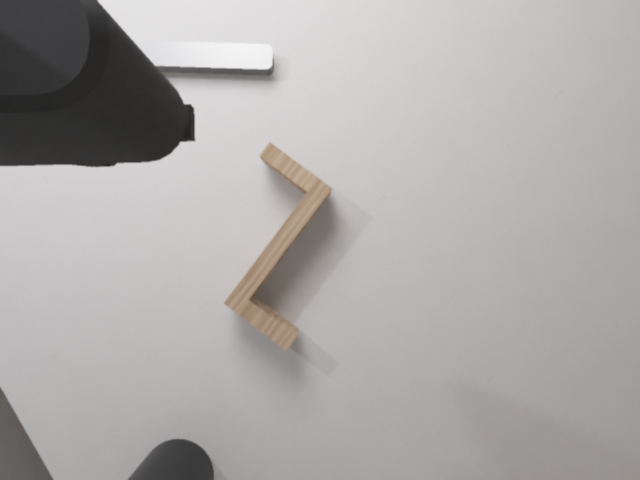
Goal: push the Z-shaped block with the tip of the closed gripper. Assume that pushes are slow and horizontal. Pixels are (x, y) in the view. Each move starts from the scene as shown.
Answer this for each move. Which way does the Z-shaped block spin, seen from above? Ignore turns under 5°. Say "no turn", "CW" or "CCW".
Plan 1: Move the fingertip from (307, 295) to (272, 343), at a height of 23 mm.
CW
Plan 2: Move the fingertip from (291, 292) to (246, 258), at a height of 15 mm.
CW
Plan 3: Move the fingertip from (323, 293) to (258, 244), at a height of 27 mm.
CW
